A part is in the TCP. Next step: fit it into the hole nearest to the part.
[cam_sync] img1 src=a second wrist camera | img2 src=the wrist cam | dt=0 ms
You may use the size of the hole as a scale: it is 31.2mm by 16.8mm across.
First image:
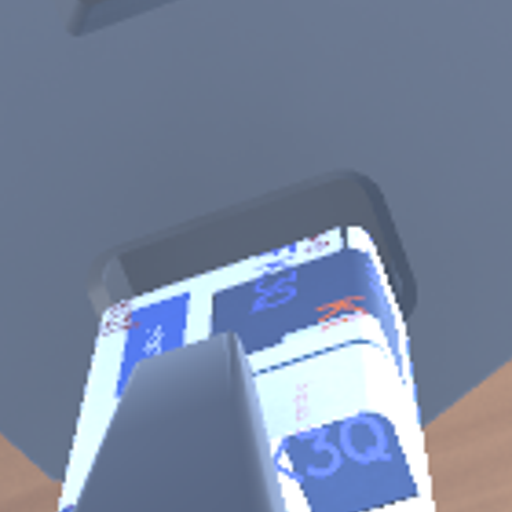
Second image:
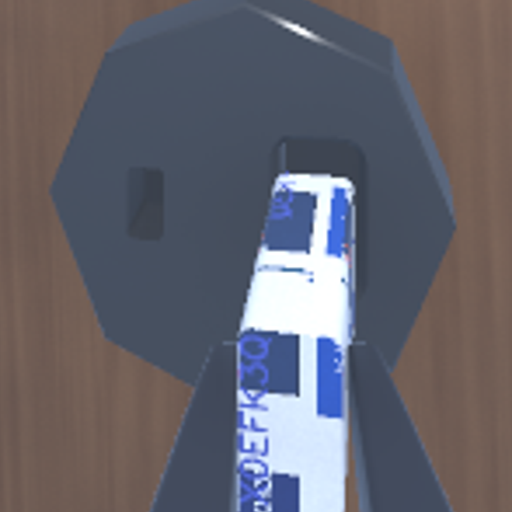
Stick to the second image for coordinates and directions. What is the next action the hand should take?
It's lined up and straight, so slide it straight in.
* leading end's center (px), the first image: (253, 329)
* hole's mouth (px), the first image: (251, 289)
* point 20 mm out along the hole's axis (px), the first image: (248, 371)
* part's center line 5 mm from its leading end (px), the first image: (252, 350)
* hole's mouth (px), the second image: (318, 219)
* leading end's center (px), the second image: (313, 251)
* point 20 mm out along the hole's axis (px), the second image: (309, 288)
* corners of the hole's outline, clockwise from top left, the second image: (278, 142), (358, 148), (358, 298), (278, 290)
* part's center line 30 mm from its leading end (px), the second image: (297, 378)
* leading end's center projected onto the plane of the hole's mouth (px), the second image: (318, 217)
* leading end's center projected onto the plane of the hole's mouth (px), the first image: (254, 288)
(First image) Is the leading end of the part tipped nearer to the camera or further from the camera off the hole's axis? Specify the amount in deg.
0°
